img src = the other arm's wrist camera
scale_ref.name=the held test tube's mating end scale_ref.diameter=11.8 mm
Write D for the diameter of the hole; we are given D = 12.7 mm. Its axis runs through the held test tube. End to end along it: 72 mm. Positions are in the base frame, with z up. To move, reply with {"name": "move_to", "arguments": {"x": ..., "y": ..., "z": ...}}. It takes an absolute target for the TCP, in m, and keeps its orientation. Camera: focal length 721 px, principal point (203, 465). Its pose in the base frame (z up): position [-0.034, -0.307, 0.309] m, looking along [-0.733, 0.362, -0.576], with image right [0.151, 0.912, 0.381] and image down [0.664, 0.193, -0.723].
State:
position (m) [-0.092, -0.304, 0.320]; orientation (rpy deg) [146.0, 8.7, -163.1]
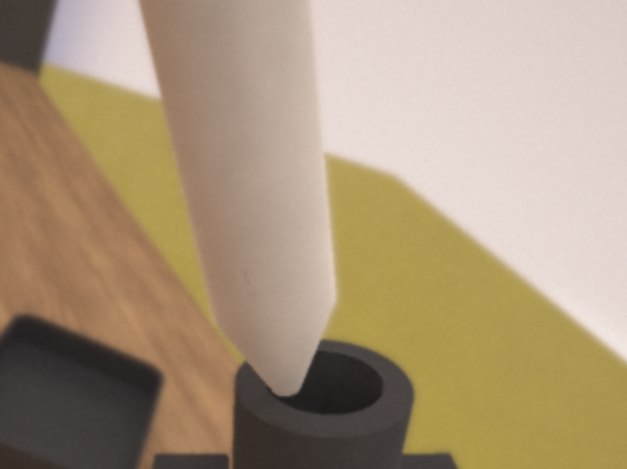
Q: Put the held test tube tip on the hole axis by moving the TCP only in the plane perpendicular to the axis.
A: {"name": "move_to", "arguments": {"x": -0.093, "y": -0.300, "z": 0.322}}

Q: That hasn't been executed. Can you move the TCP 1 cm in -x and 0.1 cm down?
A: {"name": "move_to", "arguments": {"x": -0.102, "y": -0.304, "z": 0.319}}
